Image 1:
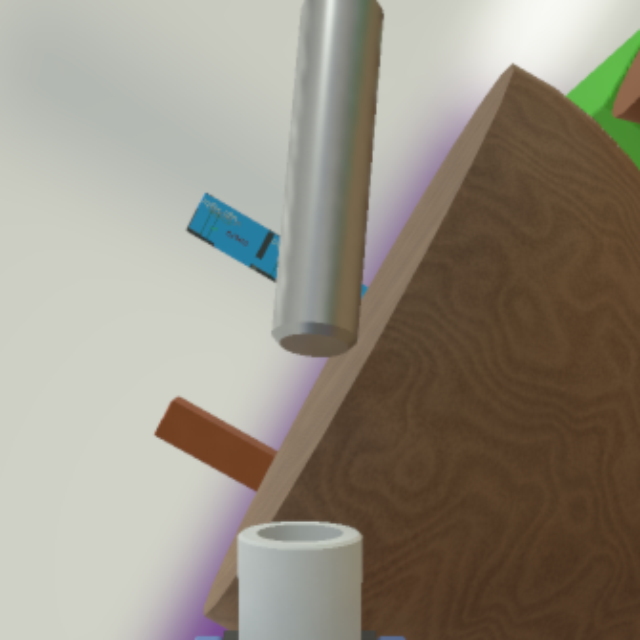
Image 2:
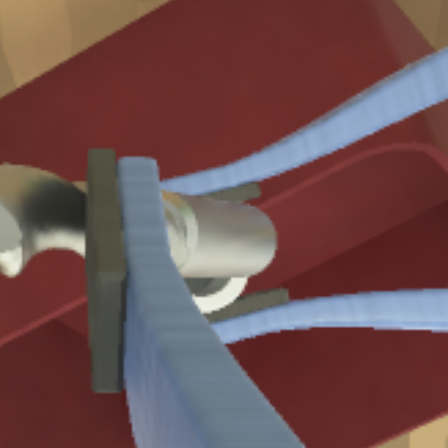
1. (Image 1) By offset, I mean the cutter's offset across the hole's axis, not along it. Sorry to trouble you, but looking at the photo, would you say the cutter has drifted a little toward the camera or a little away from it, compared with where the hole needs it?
toward
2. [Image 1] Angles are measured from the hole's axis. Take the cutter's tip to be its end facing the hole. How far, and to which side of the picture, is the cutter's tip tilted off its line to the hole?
5° to the left
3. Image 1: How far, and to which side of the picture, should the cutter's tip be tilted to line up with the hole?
5° to the right
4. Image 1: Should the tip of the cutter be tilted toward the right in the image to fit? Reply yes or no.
yes
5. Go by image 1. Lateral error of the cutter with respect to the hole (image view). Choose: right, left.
Right
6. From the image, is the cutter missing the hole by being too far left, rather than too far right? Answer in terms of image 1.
No
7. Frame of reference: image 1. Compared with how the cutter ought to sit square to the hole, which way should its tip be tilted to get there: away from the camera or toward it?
Away from the camera
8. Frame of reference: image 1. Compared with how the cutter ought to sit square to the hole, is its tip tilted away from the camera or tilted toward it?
Toward it
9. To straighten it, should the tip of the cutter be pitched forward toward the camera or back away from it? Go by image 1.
The tip should be pitched back away from the camera.
